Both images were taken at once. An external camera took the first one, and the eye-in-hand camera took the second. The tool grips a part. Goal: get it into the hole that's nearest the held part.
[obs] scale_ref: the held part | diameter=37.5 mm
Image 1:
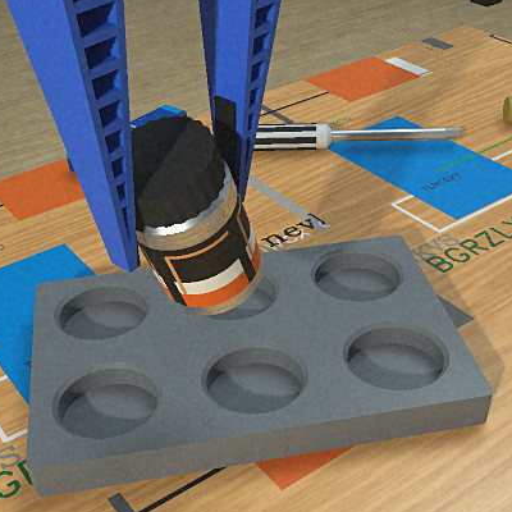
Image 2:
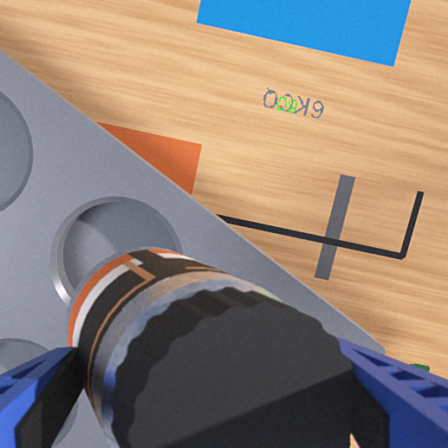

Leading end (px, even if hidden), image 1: (215, 276)
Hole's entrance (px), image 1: (254, 375)
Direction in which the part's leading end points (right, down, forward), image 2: [-0.34, -0.15, 0.93]
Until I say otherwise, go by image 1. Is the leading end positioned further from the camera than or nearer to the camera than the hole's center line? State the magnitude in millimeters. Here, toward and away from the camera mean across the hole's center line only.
Nearer, 6.8 mm
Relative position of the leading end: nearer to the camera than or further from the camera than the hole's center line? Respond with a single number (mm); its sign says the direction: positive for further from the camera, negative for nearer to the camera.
-6.8
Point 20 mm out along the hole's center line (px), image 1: (252, 339)
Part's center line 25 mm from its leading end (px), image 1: (194, 231)
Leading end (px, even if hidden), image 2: (143, 322)
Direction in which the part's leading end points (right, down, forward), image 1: [0.23, 0.51, 0.83]
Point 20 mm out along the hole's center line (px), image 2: (108, 276)
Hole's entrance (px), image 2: (116, 263)
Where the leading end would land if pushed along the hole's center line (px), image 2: (157, 274)
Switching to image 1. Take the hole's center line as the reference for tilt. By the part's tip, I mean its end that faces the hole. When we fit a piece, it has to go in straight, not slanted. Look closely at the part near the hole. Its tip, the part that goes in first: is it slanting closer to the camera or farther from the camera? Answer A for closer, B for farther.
B
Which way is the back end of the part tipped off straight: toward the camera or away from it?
The back end is tipped toward the camera.
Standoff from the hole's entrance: 56.9 mm
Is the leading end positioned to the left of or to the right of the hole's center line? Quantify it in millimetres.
Left, 12.3 mm
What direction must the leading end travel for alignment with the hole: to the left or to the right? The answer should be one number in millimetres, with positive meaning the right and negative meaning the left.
12.3
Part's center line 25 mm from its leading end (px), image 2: (175, 353)
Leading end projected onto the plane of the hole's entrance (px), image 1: (226, 389)
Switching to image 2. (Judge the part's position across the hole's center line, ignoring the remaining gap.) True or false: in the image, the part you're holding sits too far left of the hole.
False
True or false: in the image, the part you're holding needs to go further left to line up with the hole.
True
